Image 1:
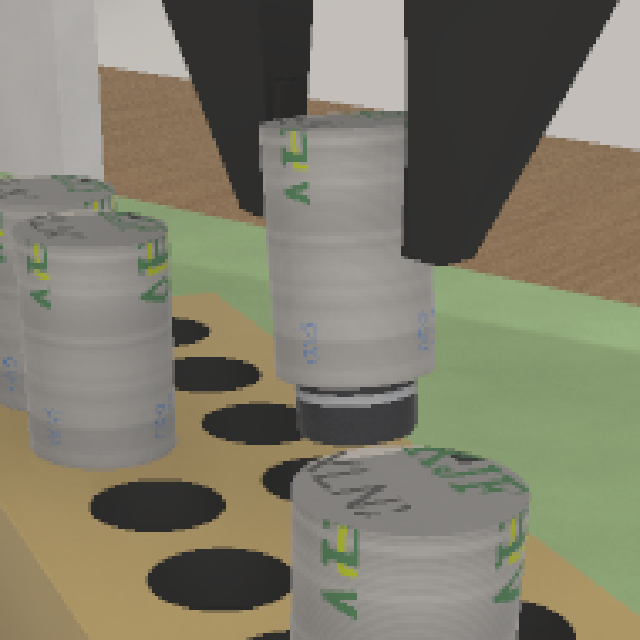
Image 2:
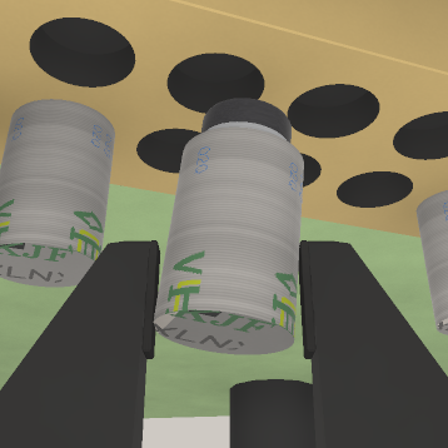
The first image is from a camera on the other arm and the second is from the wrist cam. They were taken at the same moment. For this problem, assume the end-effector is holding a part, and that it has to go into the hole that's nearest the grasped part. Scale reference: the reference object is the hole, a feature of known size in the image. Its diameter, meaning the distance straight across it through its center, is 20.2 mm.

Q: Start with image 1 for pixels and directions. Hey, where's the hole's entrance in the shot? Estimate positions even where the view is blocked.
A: (326, 480)
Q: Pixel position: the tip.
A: (358, 430)
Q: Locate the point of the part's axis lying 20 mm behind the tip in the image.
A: (351, 291)
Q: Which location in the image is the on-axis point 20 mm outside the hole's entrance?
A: (329, 352)
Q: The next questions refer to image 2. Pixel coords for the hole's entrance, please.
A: (215, 85)
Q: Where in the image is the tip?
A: (247, 124)
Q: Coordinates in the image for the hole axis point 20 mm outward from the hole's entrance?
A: (214, 168)
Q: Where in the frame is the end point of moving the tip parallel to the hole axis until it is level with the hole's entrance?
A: (246, 85)
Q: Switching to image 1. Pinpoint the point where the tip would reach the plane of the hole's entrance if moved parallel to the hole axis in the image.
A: (356, 492)
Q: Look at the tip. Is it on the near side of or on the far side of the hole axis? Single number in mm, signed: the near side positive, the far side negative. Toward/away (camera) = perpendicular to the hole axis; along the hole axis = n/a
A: 4.5
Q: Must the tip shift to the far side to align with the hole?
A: yes
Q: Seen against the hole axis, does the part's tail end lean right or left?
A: left
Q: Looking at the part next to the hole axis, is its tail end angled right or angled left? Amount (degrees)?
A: 4.2° left
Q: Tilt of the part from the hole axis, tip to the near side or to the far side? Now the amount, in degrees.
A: 4.6° to the near side
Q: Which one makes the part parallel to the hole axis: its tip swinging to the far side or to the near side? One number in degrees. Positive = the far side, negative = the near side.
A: 4.6
